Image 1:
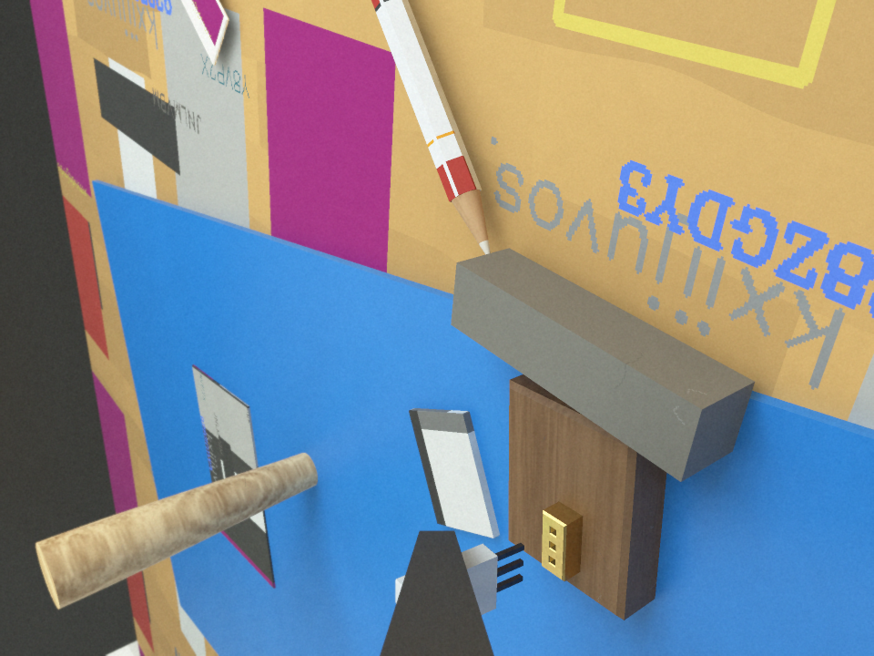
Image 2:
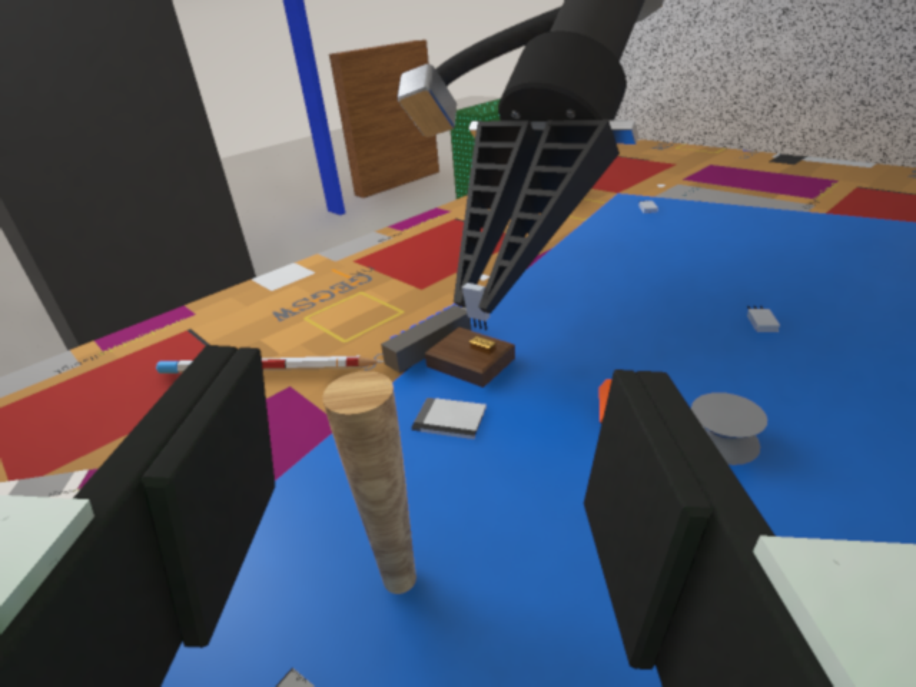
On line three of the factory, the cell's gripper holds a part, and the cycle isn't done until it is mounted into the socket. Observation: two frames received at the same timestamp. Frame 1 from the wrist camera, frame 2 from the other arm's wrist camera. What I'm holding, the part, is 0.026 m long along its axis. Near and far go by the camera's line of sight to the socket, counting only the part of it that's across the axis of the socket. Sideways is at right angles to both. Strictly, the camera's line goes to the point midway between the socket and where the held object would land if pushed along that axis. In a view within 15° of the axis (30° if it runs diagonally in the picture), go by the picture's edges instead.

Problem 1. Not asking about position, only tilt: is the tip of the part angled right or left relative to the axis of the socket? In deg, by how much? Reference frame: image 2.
5° right
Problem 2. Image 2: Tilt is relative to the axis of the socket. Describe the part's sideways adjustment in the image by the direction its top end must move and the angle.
Right, 5°
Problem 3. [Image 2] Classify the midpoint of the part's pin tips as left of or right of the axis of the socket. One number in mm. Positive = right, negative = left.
-0.5
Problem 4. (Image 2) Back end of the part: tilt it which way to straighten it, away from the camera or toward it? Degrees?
Away from the camera, 3°
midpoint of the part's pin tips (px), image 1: [521, 561]
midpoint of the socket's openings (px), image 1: [552, 546]
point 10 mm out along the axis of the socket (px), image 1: [514, 568]
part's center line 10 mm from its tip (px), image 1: [478, 580]
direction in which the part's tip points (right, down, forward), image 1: [0.84, -0.19, 0.51]
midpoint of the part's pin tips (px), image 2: [480, 328]
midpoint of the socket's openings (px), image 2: [482, 341]
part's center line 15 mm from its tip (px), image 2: [476, 305]
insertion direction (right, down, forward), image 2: [0.09, 0.84, 0.53]
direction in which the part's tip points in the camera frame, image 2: [0.18, 0.81, 0.56]
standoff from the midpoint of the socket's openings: 8.2 mm
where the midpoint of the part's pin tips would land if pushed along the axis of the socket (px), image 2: [481, 341]
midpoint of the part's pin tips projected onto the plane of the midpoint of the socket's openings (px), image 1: [552, 544]
